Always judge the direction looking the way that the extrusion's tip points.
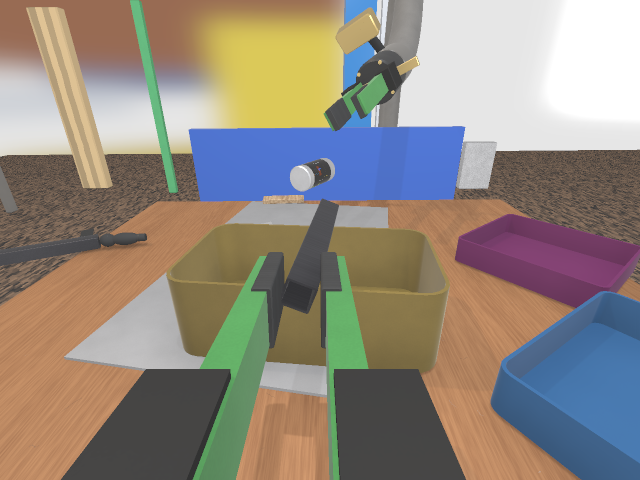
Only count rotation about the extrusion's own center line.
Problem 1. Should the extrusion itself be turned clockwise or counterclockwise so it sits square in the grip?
Counterclockwise
